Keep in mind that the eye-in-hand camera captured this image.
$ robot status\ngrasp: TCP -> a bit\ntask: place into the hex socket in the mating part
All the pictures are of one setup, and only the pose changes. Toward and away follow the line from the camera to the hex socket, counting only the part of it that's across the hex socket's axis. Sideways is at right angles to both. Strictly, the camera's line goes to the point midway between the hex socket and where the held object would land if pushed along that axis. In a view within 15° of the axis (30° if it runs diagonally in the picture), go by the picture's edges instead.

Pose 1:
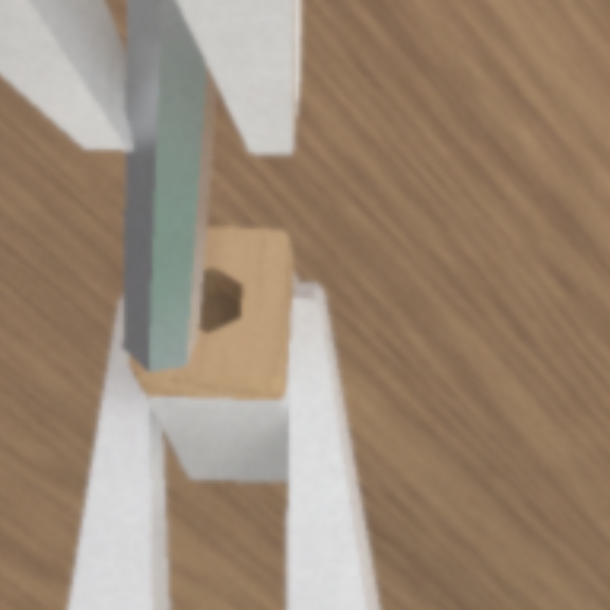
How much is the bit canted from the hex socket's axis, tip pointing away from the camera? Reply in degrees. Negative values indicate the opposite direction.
-12
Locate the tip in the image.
(160, 345)
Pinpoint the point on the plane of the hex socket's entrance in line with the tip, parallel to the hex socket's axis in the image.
(191, 412)

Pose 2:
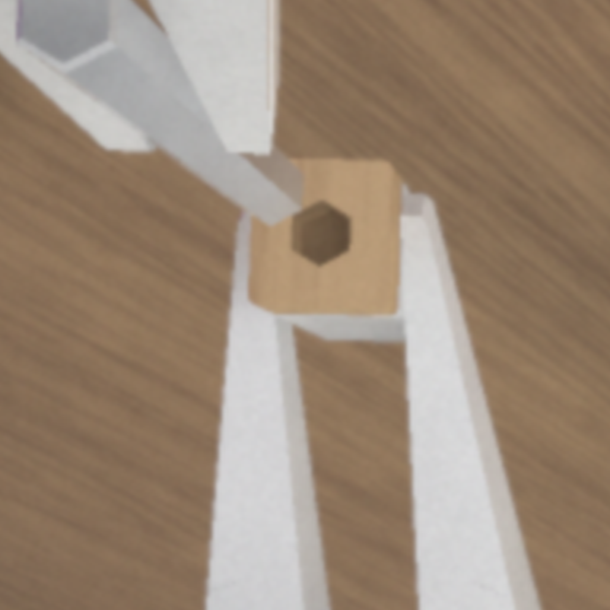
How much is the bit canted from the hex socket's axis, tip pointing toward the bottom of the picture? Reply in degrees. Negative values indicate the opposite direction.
0
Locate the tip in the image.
(272, 191)
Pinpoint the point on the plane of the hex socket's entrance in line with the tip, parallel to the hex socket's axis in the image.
(320, 233)

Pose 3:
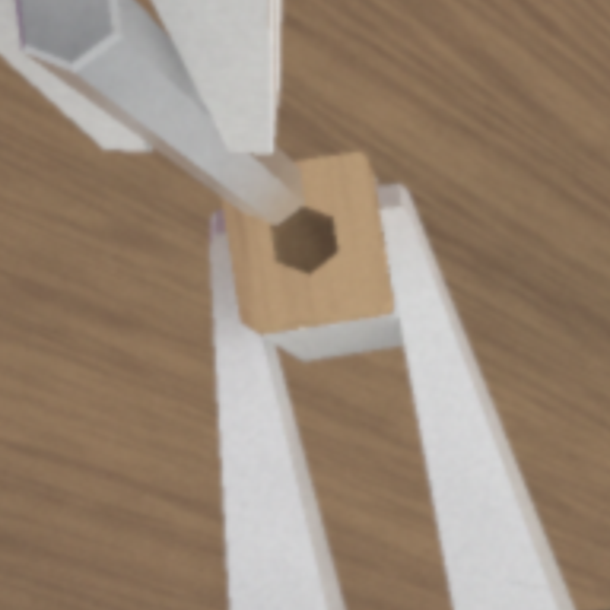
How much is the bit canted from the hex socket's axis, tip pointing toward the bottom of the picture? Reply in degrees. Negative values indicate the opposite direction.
0
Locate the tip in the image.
(272, 191)
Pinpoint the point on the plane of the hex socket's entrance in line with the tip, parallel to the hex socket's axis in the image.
(295, 220)

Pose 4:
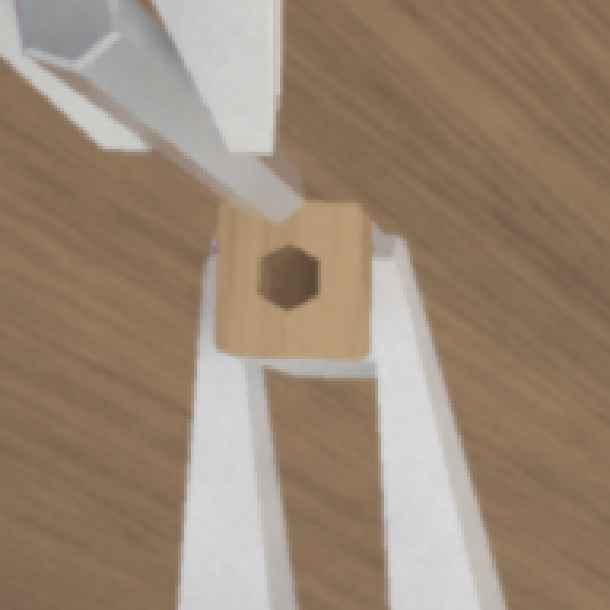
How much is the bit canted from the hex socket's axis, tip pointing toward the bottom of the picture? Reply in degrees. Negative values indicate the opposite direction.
0
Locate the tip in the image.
(272, 191)
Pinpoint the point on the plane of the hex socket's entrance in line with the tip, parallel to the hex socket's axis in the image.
(313, 228)

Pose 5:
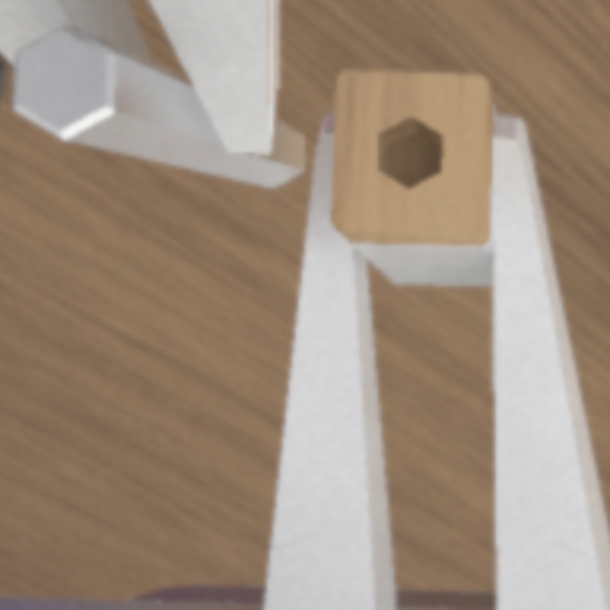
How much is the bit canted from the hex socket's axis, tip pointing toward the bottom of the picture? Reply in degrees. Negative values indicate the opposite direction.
-7
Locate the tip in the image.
(274, 153)
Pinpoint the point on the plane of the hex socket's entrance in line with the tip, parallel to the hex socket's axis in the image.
(298, 176)

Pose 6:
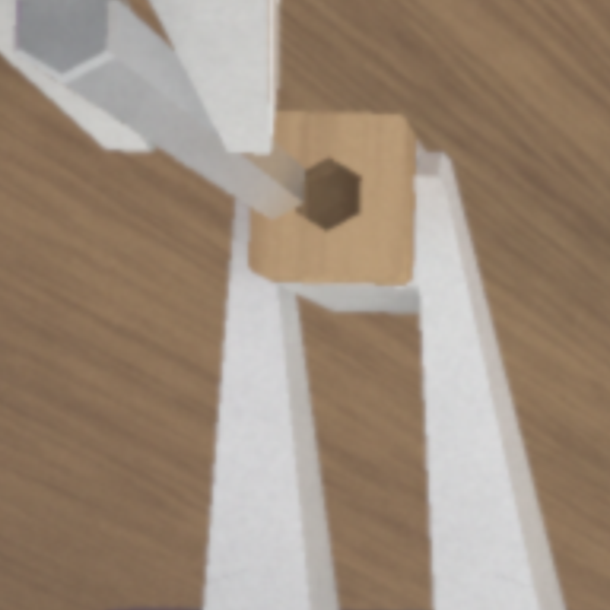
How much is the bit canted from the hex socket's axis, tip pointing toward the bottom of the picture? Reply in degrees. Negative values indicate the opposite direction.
0
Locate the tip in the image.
(274, 185)
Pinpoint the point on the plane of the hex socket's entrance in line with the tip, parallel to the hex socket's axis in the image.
(294, 201)

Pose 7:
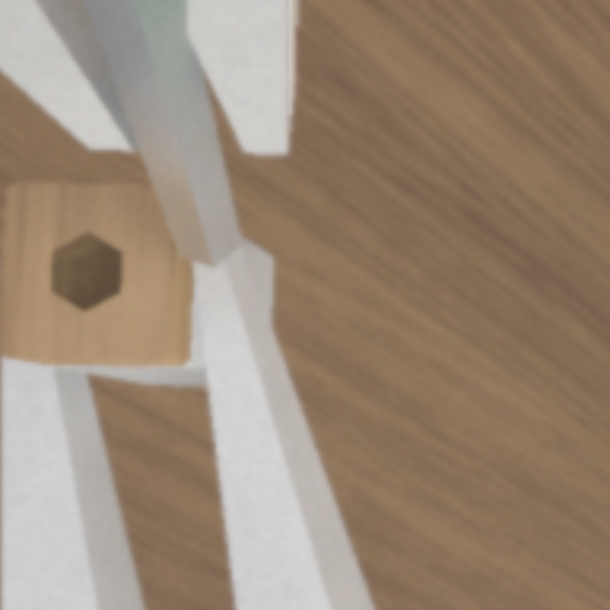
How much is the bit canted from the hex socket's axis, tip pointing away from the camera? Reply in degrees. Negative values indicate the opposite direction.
4
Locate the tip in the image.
(207, 235)
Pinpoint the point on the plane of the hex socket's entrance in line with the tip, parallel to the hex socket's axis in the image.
(209, 236)

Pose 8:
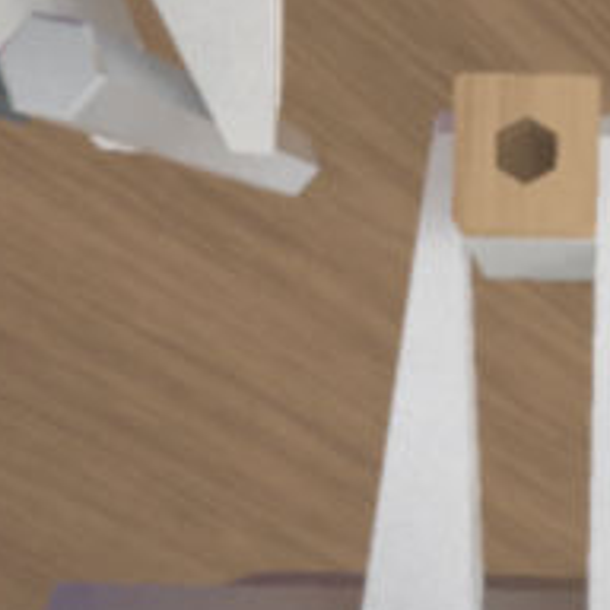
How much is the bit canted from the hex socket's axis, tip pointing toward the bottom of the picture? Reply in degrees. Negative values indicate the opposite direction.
-5
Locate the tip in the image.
(285, 162)
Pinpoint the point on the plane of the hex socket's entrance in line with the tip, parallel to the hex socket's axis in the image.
(320, 196)
